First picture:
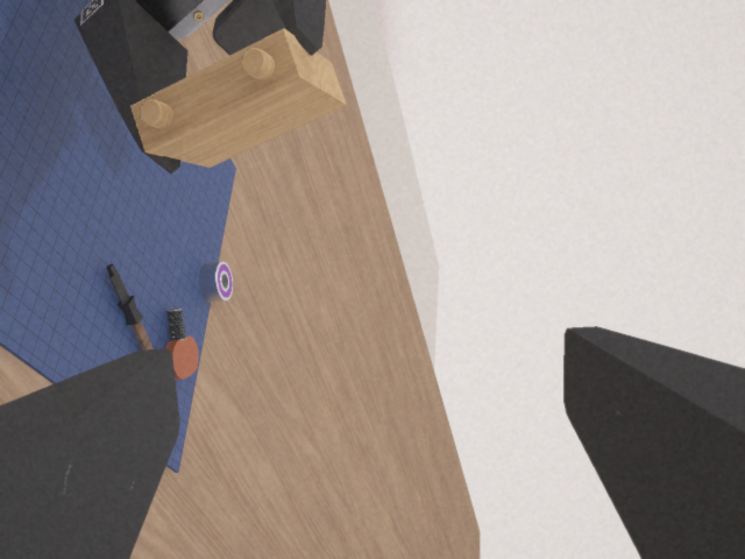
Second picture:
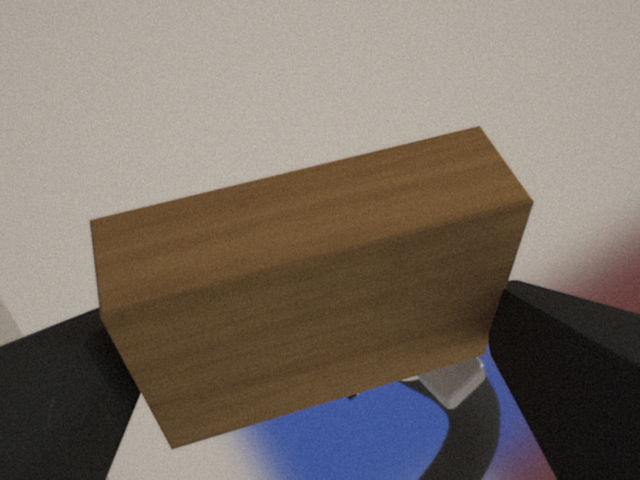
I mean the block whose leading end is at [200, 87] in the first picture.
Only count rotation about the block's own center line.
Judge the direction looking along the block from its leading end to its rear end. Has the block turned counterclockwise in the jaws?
no
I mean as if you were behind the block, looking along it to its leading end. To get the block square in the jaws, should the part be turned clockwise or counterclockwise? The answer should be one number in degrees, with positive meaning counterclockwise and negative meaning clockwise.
-14.6
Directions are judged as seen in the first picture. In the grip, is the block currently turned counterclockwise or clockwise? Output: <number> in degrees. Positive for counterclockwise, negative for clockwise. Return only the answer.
-14.6
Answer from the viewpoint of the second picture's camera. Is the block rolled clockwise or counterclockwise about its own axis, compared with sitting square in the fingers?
counterclockwise
